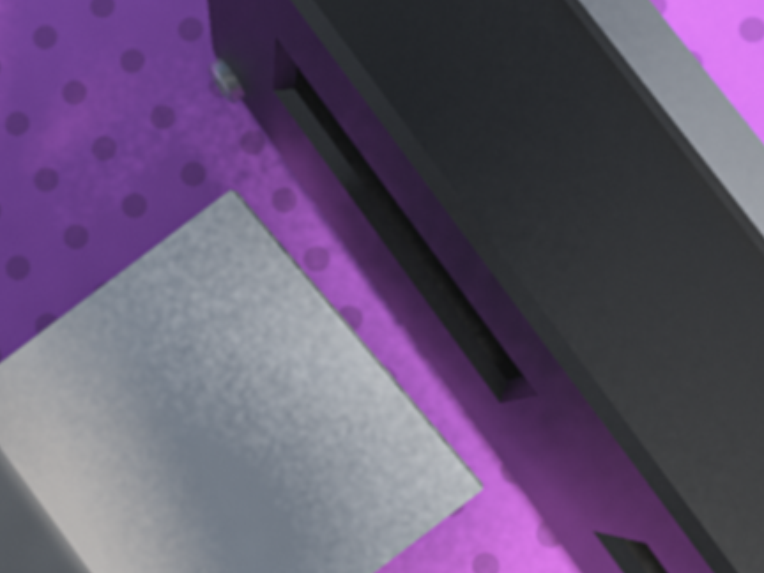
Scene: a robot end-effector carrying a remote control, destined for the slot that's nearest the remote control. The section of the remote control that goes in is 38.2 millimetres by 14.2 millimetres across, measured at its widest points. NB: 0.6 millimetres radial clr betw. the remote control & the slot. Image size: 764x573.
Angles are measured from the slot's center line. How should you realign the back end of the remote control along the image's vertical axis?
Tilt it up
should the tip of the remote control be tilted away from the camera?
no
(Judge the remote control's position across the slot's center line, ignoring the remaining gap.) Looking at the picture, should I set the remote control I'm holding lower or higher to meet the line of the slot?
higher
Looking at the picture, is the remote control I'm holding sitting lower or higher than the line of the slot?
lower
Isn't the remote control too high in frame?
No
